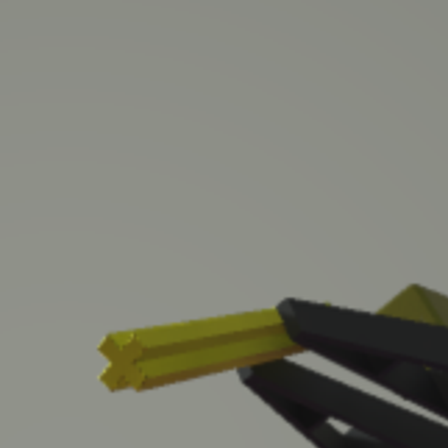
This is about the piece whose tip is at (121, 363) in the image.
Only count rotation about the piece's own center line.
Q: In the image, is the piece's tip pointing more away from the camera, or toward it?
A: toward
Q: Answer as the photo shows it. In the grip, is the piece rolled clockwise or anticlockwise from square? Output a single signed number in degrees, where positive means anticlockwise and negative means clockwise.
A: 8
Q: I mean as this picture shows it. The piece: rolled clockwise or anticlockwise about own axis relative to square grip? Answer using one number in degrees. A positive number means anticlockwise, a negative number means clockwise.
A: 8
